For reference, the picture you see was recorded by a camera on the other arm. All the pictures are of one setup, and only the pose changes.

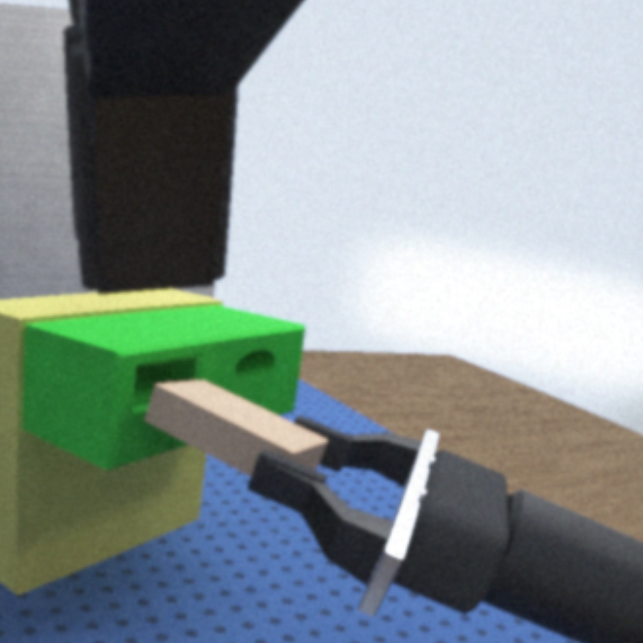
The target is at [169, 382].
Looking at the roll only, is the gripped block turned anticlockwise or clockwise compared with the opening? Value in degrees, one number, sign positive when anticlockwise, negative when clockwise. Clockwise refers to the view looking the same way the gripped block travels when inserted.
-8.2
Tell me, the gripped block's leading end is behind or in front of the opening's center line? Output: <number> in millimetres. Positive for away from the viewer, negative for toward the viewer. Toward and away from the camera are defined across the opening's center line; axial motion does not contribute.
2
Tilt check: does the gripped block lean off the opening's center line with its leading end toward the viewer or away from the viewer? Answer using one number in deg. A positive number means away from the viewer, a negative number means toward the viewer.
-9.9
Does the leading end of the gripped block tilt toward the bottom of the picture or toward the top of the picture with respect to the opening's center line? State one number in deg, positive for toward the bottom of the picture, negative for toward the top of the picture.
-6.8

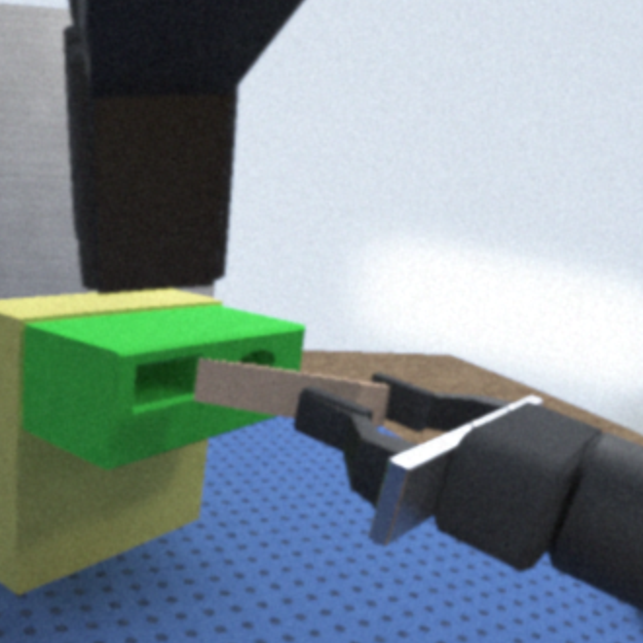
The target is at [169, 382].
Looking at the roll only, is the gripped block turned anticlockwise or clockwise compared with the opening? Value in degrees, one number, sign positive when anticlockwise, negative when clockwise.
-11.3
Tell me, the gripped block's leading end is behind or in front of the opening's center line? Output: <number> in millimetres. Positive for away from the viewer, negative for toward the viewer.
-2
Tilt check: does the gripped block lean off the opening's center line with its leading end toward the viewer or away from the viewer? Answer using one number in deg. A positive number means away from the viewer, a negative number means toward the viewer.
-5.1
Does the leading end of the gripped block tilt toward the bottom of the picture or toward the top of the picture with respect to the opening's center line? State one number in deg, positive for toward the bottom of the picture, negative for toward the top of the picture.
7.0

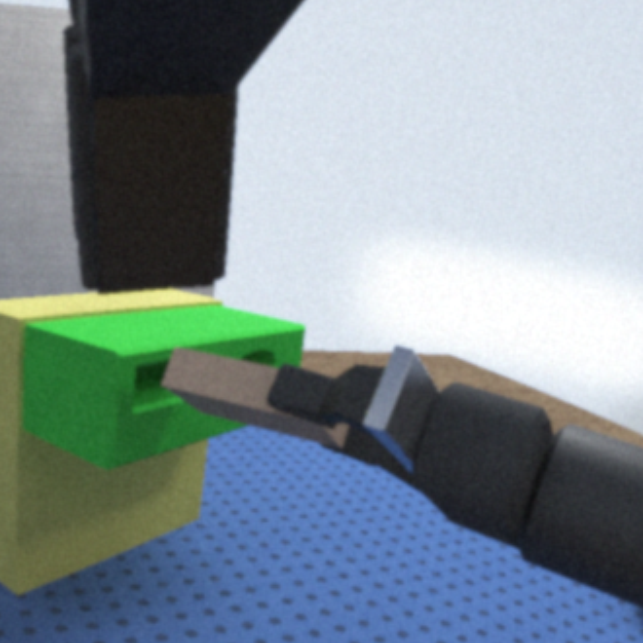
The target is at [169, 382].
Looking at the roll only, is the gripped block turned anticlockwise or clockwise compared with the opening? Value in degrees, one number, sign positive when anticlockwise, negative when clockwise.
-29.0
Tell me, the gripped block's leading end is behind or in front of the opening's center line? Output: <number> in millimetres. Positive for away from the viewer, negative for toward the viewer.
-8
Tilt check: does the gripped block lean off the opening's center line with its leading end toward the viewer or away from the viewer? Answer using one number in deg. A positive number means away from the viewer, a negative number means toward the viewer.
-9.1
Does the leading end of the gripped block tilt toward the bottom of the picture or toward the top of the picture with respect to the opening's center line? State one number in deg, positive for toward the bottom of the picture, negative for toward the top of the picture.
3.9

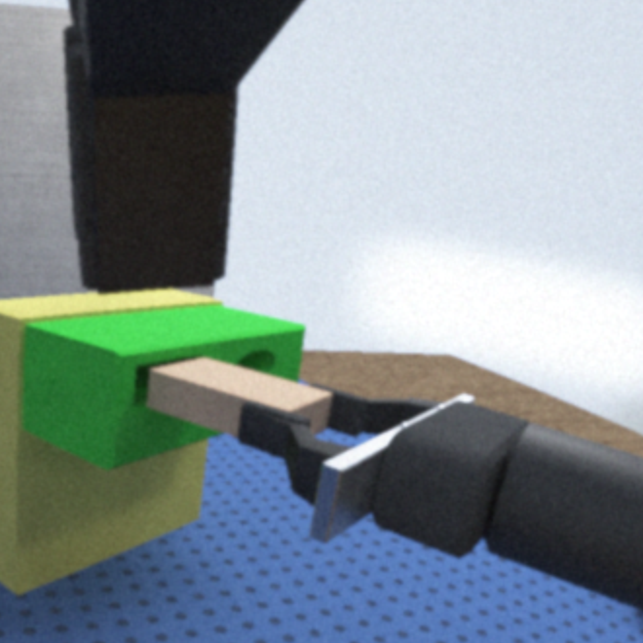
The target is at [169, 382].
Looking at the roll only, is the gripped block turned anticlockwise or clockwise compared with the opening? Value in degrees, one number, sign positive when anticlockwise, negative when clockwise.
0.0
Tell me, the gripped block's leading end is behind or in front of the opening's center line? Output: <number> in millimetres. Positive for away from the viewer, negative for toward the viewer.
2
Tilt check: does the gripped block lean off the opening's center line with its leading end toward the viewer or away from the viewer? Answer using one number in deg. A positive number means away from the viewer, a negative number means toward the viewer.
-3.7
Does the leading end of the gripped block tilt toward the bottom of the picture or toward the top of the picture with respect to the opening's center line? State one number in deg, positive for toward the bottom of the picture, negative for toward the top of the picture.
0.8

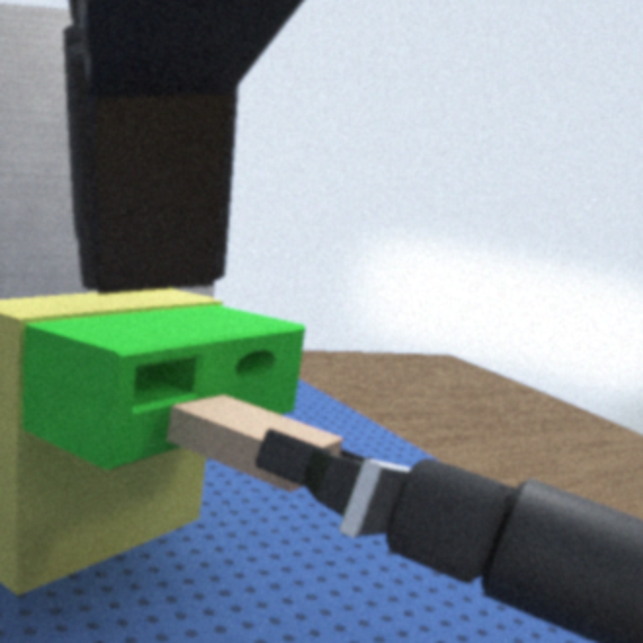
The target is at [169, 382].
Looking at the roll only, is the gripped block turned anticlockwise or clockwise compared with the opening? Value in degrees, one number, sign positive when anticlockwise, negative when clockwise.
-2.7
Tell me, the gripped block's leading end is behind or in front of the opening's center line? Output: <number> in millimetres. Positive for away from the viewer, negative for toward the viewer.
21
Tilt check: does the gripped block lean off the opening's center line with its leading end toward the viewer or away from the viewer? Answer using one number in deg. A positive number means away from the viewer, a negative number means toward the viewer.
-1.8
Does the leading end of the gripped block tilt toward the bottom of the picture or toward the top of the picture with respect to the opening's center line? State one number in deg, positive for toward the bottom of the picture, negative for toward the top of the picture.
-1.2

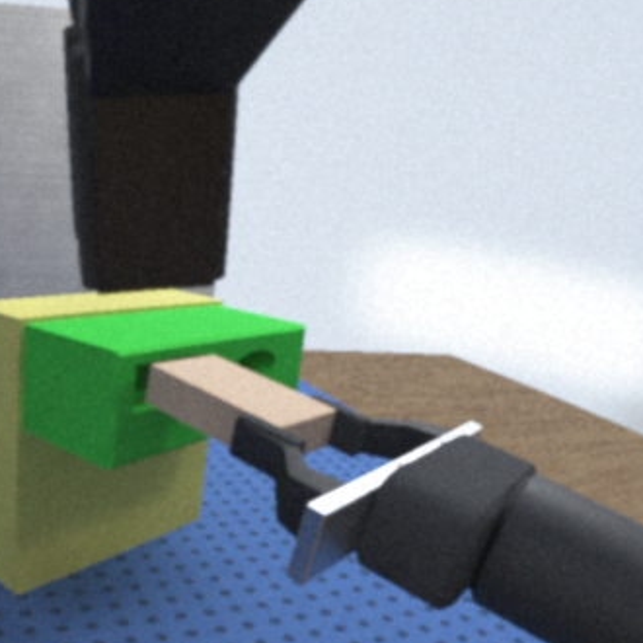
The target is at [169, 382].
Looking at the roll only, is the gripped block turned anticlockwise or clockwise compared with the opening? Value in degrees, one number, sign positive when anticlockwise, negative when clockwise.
0.0
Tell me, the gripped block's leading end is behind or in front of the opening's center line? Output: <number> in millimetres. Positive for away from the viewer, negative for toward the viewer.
-4
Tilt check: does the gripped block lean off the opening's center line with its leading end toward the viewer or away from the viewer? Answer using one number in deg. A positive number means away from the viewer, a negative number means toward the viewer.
0.2
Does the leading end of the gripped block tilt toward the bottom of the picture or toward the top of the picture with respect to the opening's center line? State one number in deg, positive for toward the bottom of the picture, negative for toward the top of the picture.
-6.6

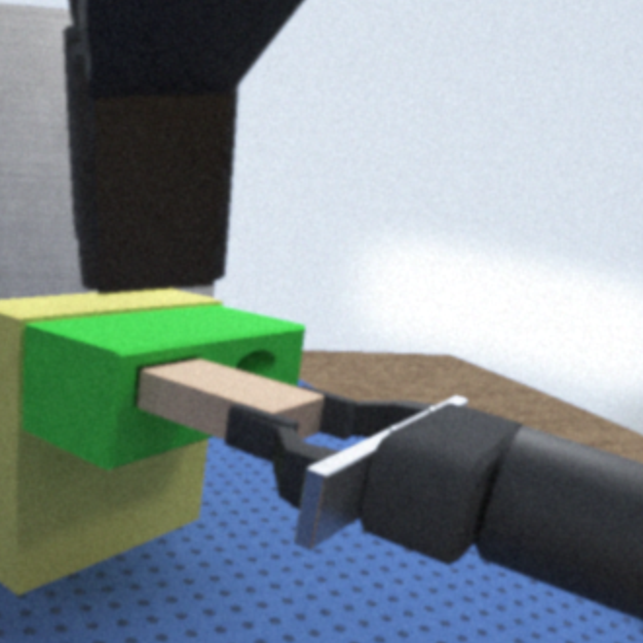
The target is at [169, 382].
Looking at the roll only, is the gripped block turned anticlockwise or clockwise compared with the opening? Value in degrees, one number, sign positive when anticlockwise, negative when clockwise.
0.0
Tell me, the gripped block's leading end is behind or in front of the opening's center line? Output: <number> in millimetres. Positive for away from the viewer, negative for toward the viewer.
0
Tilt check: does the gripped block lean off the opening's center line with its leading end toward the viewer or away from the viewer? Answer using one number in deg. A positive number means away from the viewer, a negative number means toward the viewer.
0.0
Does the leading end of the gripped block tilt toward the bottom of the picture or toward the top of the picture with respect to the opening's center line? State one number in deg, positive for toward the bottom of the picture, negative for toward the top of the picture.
0.0

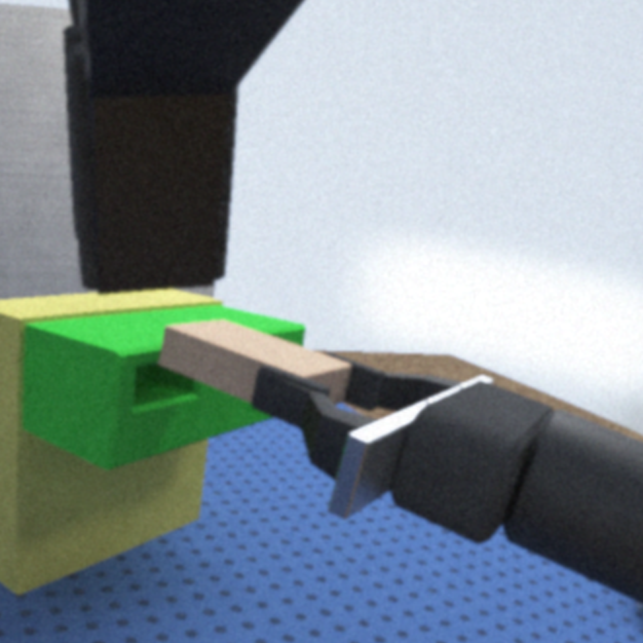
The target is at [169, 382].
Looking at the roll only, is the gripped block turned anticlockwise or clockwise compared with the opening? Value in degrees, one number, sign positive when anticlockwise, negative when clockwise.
-0.5
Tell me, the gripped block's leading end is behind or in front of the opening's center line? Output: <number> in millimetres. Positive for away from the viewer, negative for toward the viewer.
-4
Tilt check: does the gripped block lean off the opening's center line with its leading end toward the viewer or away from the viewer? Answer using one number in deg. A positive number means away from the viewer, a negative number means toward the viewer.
-1.5
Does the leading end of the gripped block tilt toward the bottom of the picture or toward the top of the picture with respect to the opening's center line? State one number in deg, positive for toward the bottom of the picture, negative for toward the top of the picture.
-4.4
